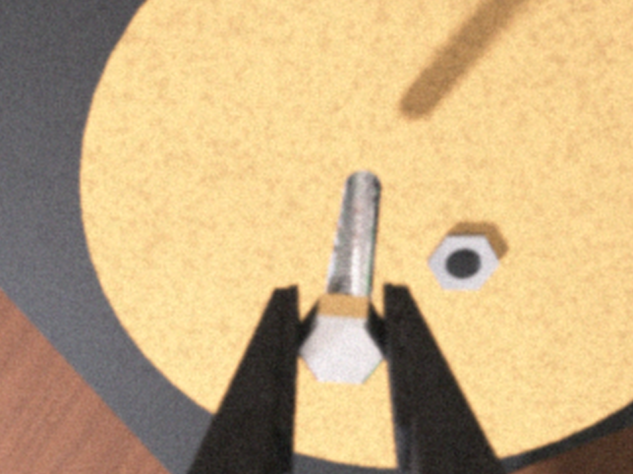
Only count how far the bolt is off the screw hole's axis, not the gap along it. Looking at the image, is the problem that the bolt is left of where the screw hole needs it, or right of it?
It's left of it.
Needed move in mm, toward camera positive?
-29 mm
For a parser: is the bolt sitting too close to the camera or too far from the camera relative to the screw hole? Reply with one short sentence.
It is too close to the camera.
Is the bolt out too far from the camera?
No
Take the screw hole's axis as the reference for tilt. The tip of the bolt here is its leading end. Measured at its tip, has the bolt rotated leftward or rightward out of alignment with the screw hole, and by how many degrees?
Rightward, 6°
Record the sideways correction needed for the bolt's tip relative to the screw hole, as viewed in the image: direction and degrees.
Left, 6°
